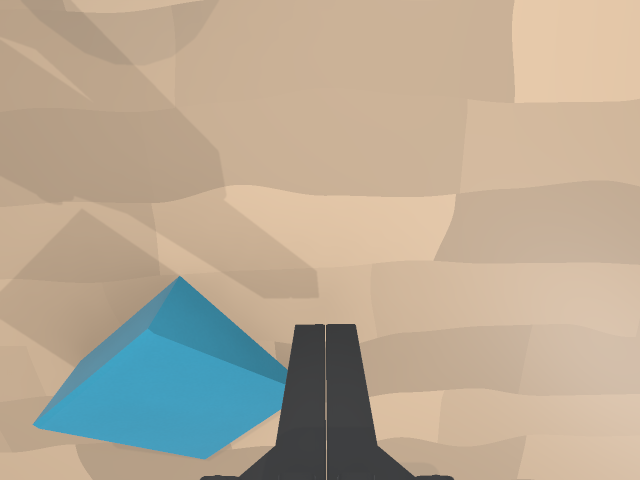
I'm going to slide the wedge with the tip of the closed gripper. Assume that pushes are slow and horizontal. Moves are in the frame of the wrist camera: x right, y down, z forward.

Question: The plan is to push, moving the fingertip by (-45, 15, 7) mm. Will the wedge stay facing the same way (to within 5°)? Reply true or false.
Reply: true
